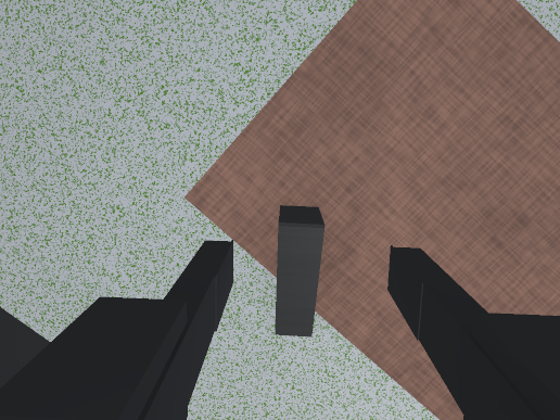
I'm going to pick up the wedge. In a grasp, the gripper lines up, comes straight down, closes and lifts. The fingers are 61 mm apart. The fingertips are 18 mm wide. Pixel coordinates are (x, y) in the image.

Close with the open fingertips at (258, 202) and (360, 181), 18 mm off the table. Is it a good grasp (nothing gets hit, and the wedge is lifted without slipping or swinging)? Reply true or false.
false
